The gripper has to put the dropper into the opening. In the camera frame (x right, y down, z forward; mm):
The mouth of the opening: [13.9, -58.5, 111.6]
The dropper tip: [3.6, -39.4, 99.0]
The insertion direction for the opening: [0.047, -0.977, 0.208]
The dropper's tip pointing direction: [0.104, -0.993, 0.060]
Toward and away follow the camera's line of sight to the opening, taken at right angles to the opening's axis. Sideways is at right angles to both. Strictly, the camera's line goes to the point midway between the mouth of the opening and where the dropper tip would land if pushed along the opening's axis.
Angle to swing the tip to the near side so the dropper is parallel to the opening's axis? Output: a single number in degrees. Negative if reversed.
-8
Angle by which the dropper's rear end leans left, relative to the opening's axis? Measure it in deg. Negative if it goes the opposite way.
4
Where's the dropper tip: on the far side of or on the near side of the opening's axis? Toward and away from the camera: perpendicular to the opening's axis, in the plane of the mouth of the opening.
Near side
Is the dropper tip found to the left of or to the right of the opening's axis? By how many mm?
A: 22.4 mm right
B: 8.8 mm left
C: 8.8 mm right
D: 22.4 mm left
B
